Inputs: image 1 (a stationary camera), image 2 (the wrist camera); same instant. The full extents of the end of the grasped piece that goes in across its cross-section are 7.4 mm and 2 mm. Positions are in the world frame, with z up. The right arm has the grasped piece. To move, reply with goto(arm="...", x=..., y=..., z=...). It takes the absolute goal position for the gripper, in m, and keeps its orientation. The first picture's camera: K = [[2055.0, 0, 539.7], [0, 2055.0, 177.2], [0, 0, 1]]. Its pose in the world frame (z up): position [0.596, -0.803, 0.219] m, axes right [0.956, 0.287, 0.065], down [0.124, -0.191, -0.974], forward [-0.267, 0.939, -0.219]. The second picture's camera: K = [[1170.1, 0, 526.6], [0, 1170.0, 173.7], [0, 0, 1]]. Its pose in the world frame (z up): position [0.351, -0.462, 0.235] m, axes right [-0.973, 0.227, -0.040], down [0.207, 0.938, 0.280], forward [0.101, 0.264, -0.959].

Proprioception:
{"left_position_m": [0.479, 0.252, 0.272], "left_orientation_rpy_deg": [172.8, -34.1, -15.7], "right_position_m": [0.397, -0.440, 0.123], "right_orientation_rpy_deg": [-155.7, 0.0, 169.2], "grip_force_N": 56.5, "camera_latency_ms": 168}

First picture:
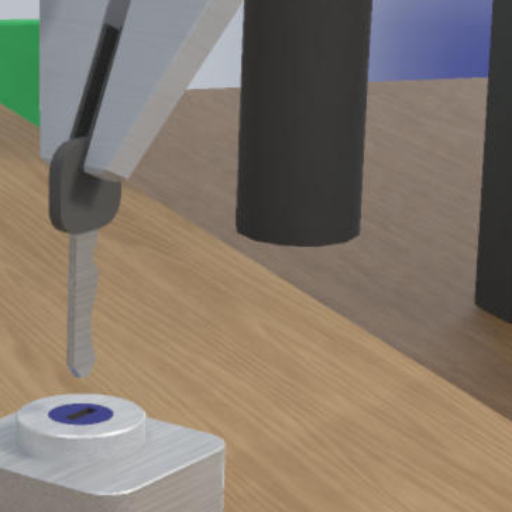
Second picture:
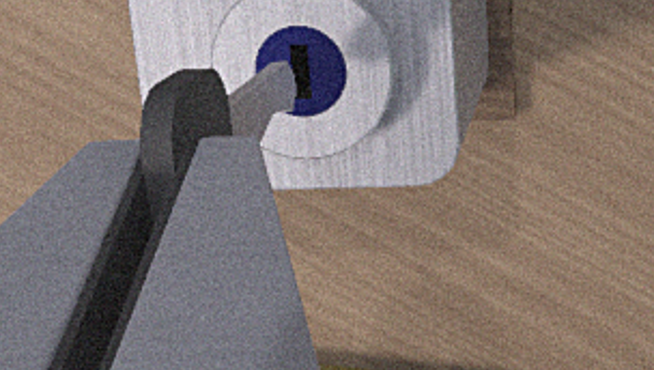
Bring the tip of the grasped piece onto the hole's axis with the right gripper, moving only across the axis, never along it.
goto(arm="right", x=0.397, y=-0.440, z=0.123)

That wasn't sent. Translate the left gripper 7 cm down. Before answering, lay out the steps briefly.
Now at [0.479, 0.252, 0.272]
Move by [0.000, 0.000, -0.070]
x: 0.479 + 0.000 = 0.479
y: 0.252 + 0.000 = 0.252
z: 0.272 - 0.070 = 0.202
=> goto(arm="left", x=0.479, y=0.252, z=0.202)
